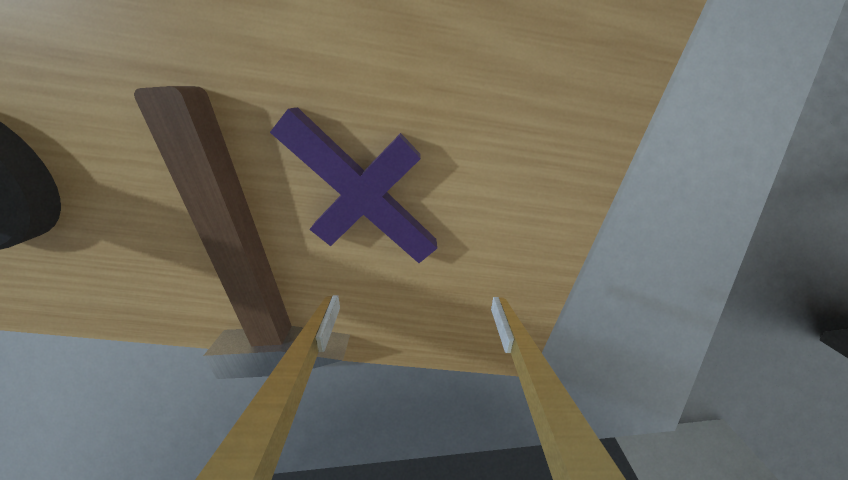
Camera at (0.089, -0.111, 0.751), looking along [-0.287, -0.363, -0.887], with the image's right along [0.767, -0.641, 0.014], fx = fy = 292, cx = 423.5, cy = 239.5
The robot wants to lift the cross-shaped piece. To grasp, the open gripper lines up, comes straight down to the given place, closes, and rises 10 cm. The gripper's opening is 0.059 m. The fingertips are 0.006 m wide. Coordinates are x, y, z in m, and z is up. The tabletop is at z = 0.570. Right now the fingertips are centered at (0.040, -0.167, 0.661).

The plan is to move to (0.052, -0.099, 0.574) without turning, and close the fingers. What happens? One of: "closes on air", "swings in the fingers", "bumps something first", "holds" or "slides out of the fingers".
bumps something first
